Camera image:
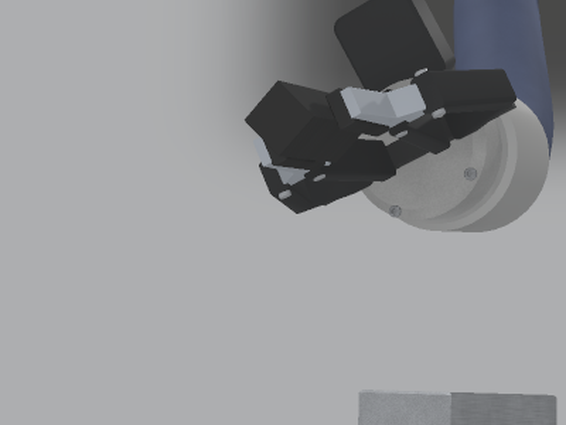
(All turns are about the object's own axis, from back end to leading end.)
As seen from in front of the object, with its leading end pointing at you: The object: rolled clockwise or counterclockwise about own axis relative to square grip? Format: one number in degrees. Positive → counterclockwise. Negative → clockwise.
21

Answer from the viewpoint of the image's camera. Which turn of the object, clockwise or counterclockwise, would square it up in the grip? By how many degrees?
21 degrees clockwise
